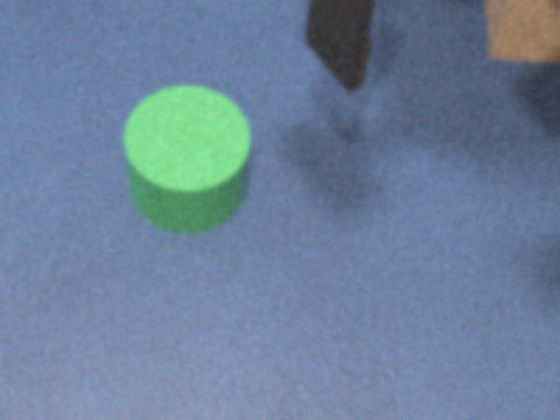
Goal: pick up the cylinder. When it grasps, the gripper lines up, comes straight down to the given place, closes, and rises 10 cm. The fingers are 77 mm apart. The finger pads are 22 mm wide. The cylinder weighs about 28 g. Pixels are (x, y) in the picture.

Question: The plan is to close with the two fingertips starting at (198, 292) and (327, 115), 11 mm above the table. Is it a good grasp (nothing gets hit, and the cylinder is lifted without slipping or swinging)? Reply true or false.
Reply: false
